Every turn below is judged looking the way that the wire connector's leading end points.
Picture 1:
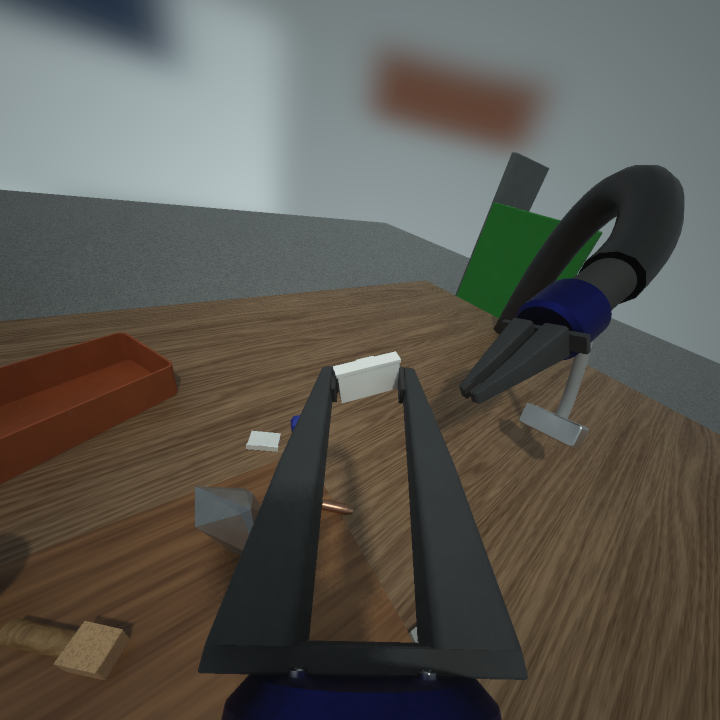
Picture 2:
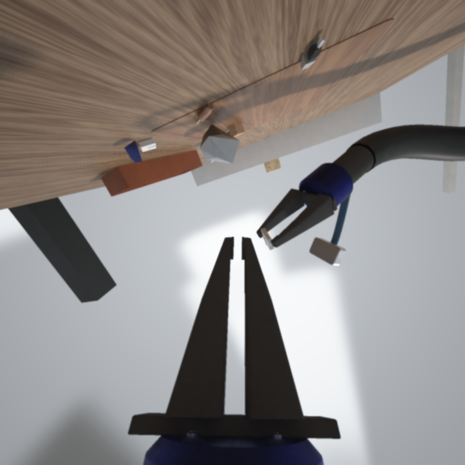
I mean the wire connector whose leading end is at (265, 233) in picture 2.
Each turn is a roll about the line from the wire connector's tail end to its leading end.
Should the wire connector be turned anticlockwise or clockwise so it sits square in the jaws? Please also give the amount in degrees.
19° clockwise

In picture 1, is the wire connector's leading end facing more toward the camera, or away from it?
Away
